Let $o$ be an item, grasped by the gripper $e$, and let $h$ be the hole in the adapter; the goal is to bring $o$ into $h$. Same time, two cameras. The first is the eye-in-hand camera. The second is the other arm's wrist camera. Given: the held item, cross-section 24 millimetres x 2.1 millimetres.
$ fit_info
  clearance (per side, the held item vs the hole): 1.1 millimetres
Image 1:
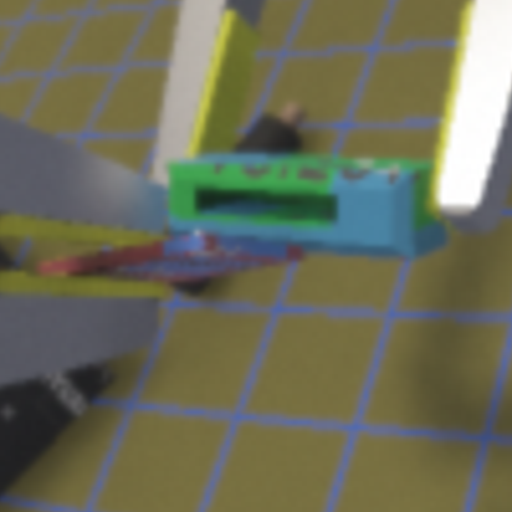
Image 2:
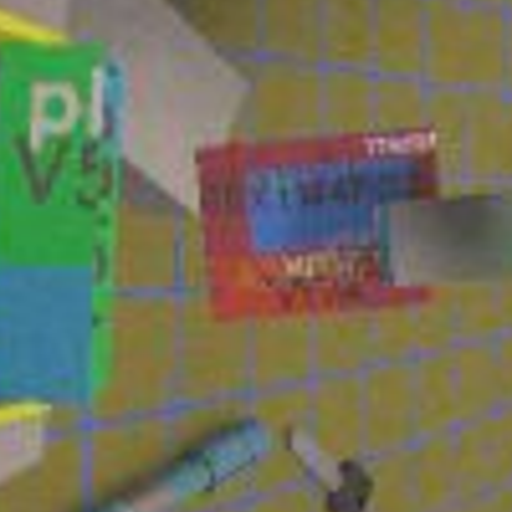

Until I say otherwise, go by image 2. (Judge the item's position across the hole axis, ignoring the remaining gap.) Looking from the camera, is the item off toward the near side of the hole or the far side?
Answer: Far side
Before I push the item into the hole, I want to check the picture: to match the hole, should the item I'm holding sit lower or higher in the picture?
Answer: lower
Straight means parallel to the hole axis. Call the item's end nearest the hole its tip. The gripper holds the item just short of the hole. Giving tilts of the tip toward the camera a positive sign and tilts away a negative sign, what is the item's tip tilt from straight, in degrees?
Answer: -14°
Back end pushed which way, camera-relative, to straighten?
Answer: Away from the camera.
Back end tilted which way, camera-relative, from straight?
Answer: Toward the camera.
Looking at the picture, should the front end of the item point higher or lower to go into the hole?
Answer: higher
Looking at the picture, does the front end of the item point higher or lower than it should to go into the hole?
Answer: lower
